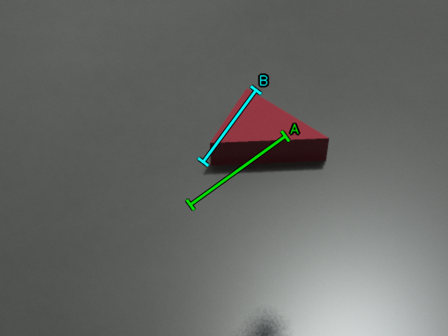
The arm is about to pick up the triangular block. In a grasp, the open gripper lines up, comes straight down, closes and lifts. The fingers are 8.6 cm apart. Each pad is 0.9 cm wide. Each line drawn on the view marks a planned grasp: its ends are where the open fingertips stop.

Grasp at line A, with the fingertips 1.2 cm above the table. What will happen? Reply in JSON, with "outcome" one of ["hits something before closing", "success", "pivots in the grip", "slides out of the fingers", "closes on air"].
{"outcome": "hits something before closing"}
